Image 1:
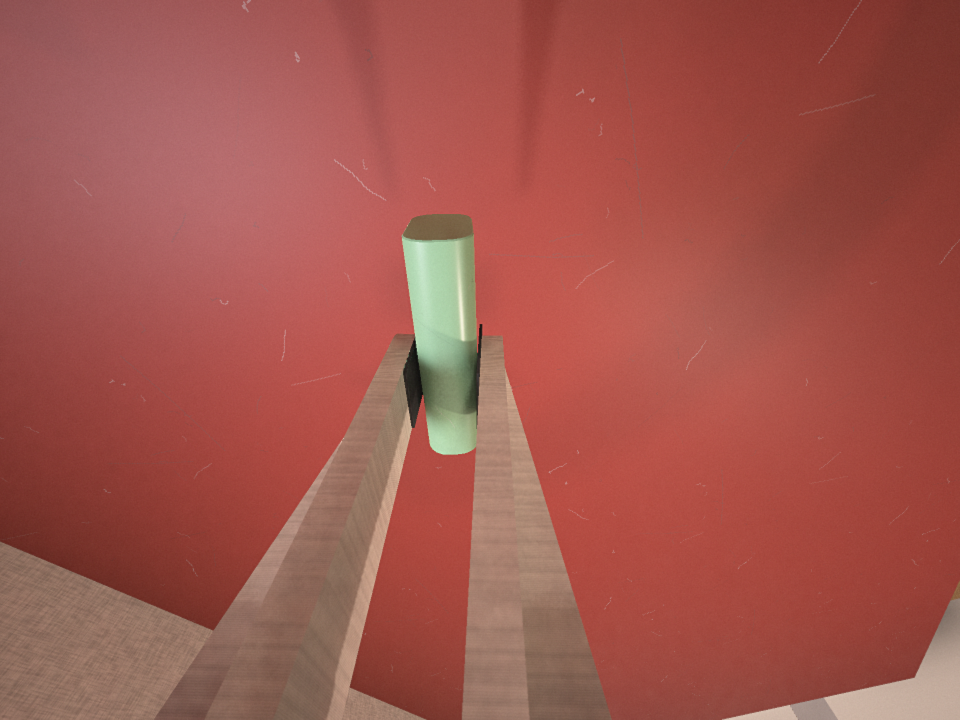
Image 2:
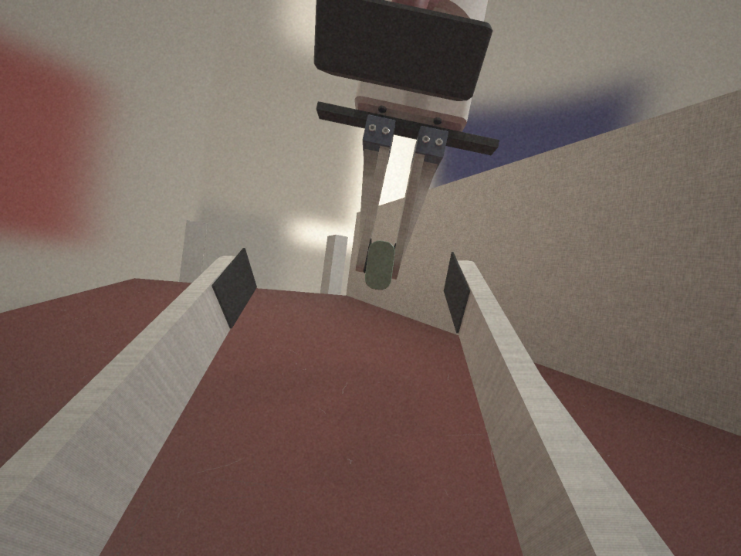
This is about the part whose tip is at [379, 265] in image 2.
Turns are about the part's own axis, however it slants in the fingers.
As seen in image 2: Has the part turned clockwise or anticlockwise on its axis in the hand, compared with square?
Anticlockwise
